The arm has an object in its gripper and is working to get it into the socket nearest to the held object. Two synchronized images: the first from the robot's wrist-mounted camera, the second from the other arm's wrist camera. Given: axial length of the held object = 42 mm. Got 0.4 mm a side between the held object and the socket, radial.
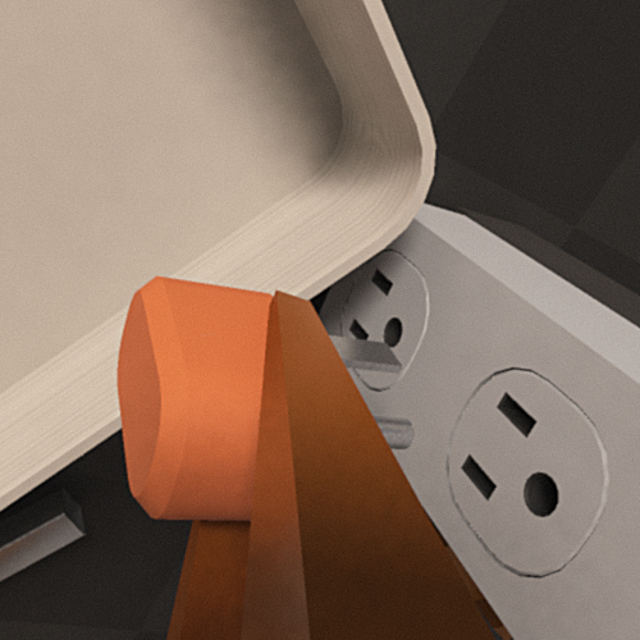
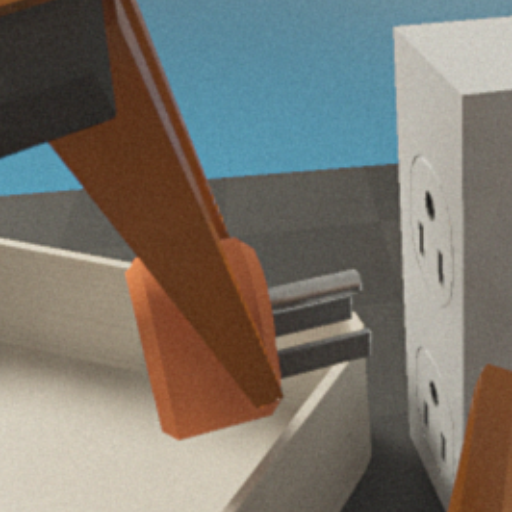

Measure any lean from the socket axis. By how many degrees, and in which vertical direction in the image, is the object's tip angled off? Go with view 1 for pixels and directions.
2° up

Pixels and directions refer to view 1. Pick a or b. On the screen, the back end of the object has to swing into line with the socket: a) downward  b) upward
b

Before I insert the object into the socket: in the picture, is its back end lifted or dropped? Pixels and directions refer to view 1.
Dropped

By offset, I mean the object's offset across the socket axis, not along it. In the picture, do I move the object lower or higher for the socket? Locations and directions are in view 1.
Move it lower in the picture.

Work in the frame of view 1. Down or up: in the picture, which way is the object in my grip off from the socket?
up

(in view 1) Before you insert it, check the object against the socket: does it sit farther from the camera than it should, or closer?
Farther

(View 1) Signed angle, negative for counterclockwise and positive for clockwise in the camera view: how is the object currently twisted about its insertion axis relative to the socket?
5°

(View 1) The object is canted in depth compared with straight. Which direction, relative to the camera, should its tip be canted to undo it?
Away from the camera

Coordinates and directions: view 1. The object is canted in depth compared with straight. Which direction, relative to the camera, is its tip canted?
Toward the camera
